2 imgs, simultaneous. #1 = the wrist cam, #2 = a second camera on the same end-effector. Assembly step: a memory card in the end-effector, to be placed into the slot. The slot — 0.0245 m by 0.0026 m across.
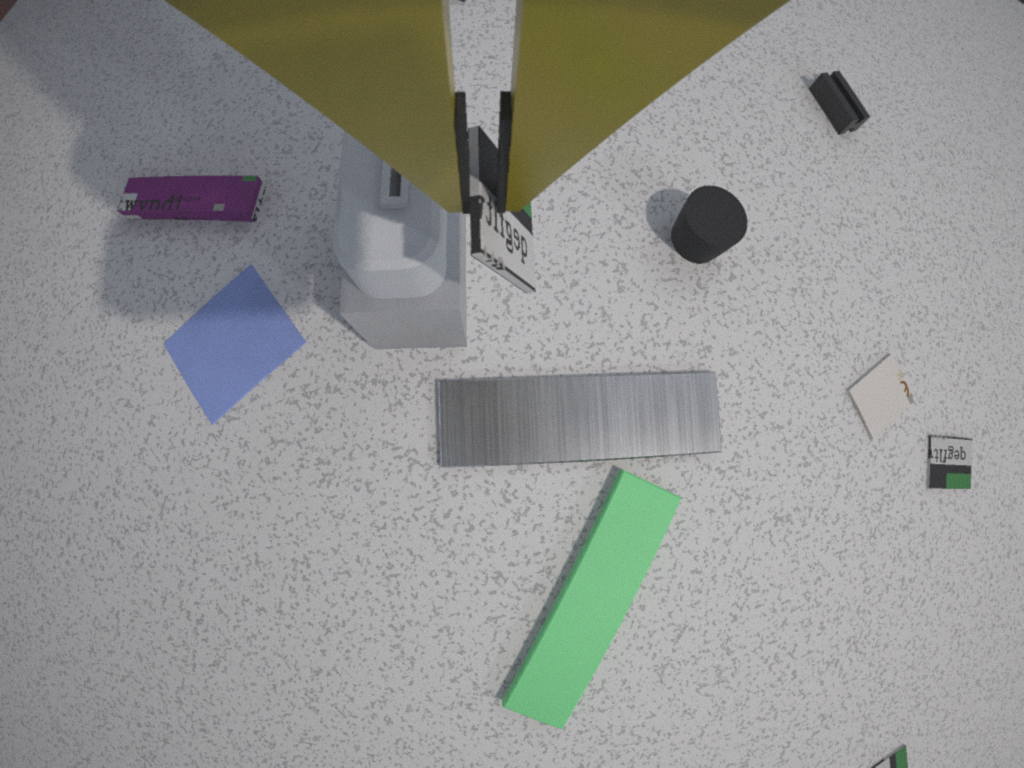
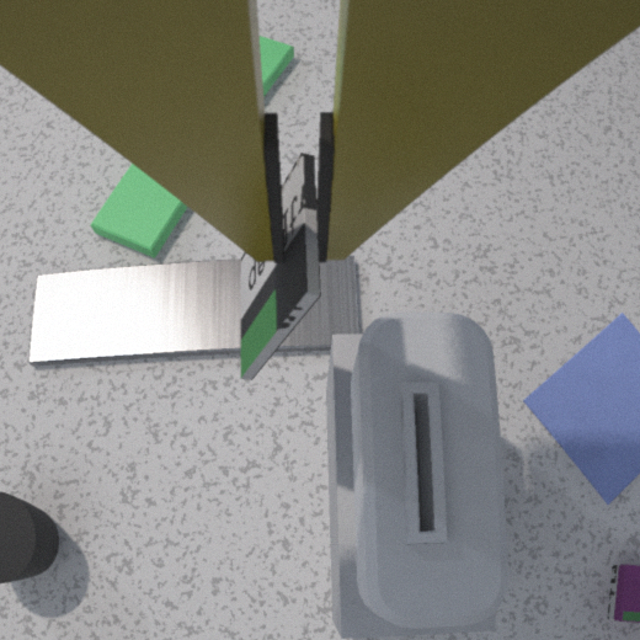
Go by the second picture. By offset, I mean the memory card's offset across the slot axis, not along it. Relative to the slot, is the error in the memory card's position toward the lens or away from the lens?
Away from the lens

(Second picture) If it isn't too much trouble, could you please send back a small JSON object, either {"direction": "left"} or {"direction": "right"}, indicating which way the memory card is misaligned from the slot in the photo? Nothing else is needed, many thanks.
{"direction": "left"}

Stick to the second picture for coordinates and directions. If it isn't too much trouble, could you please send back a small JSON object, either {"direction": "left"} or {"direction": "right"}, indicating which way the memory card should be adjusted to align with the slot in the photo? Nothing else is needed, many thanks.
{"direction": "right"}

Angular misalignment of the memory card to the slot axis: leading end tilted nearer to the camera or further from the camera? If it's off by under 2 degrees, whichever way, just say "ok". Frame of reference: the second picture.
Nearer
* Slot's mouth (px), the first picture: (396, 152)
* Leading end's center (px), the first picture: (528, 240)
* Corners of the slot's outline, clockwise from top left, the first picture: (394, 113), (405, 112), (399, 195), (388, 196)
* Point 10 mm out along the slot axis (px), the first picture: (390, 129)
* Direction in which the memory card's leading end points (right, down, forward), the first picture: [0.31, 0.04, 0.95]
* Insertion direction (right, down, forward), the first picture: [-0.04, 0.14, 0.99]
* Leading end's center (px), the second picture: (246, 317)
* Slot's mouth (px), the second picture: (424, 460)
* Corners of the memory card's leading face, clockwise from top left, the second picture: (240, 258), (251, 260), (252, 380), (240, 379)
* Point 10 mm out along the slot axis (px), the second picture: (435, 450)
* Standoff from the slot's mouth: 3 mm
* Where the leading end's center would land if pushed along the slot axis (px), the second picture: (247, 322)
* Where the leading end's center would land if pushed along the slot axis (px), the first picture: (527, 245)
